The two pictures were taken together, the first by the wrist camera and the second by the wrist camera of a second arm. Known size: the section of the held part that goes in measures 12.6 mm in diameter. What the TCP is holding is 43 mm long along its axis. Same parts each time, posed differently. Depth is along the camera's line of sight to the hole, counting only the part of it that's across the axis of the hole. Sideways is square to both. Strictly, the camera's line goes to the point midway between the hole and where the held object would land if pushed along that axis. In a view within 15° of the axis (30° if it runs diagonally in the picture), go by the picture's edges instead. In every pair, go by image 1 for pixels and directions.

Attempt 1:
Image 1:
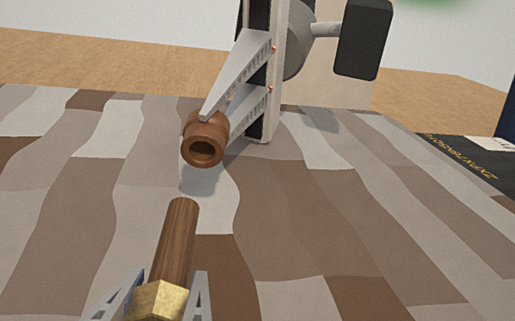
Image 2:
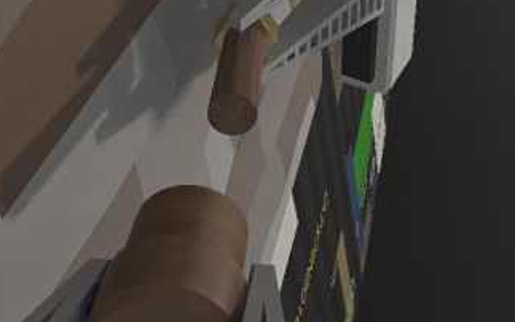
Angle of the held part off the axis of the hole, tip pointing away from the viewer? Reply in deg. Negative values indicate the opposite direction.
-2

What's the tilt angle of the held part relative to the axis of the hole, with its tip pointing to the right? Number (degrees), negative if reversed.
-1

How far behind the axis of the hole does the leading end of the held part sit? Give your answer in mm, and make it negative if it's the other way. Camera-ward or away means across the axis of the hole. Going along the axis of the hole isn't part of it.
-2

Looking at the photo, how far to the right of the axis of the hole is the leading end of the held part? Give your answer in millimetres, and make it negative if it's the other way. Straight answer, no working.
-2

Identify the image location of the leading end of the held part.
[184, 207]

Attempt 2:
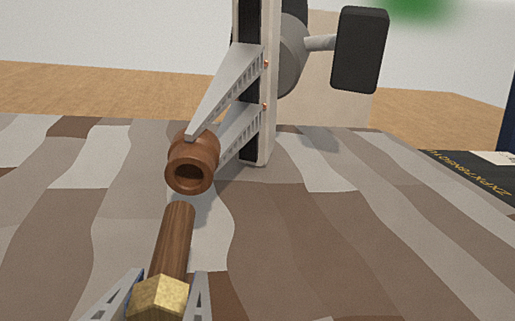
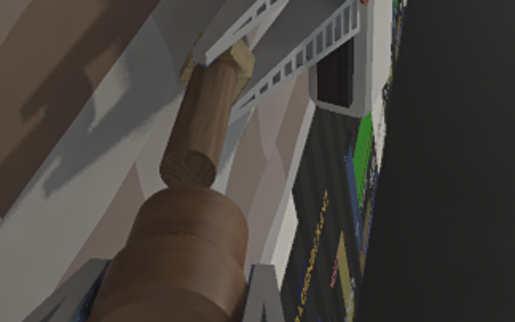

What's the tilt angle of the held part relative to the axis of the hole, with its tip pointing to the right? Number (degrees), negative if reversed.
-2

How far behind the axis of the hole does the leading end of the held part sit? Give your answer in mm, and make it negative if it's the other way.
4

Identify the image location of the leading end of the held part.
[180, 212]

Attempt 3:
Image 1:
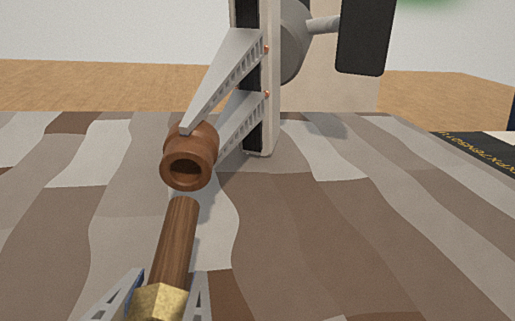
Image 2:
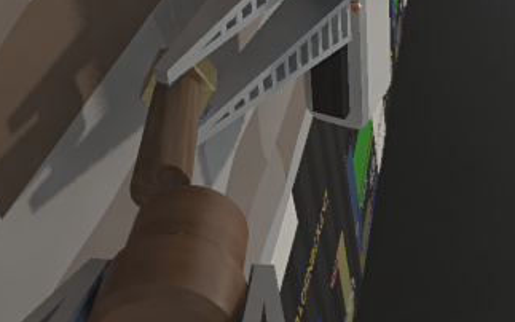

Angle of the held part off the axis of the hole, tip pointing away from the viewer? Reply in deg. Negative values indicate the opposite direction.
-7

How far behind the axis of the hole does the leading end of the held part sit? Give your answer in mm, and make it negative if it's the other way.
8

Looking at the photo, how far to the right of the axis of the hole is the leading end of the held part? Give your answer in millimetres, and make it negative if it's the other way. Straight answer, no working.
3

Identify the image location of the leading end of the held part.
[184, 205]

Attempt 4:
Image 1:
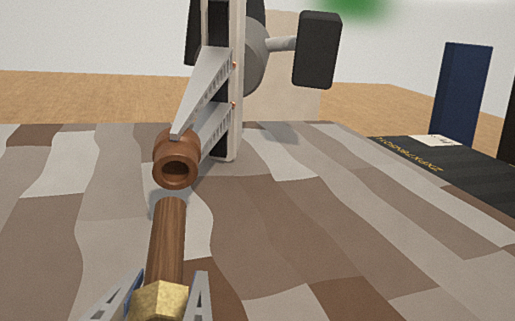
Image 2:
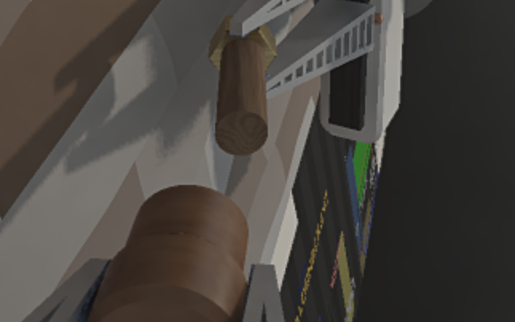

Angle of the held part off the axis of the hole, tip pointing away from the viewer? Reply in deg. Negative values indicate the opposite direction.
-7

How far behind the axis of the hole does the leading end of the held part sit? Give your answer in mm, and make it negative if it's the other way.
-6

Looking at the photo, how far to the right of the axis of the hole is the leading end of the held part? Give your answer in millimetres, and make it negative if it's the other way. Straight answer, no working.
0

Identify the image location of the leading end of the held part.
[170, 206]

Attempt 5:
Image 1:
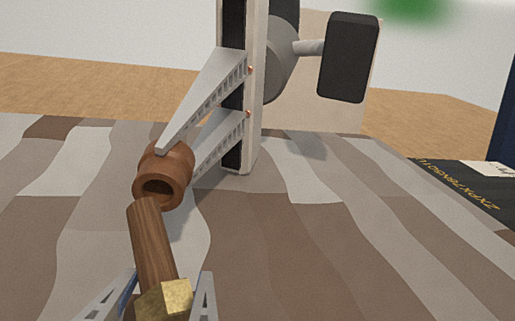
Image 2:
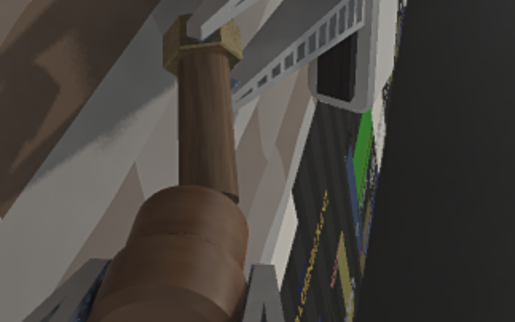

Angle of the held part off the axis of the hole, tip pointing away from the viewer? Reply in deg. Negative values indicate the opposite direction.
-2

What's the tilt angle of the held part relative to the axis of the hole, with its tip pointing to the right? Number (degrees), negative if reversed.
-29

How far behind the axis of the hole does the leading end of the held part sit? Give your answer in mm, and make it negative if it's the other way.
0

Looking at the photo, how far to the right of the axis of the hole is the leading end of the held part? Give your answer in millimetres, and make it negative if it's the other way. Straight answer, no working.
-4

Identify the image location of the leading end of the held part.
[142, 207]
